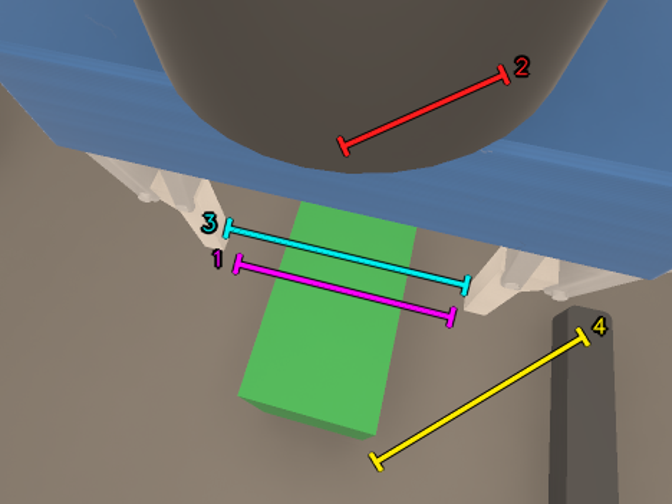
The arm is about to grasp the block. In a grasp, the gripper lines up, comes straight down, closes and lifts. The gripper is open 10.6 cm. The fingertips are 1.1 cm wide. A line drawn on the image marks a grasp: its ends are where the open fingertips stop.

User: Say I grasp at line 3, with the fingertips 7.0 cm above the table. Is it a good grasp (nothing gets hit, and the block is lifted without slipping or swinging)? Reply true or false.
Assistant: true
